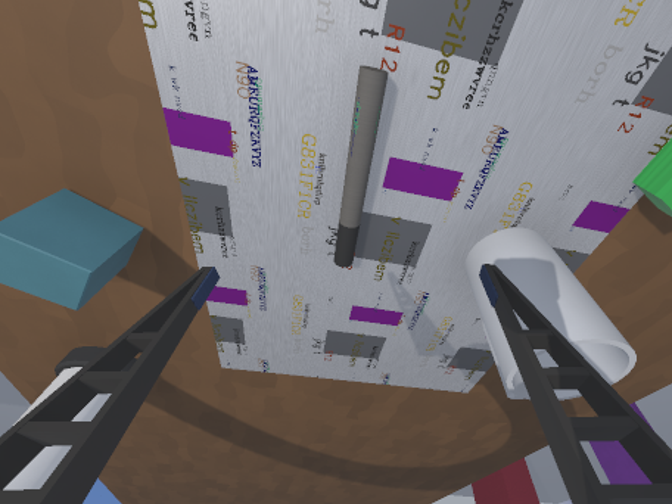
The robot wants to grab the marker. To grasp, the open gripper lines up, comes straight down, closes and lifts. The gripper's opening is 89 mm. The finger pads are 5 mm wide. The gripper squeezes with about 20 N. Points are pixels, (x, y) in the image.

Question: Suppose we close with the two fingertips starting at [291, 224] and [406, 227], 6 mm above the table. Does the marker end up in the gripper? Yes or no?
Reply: Yes
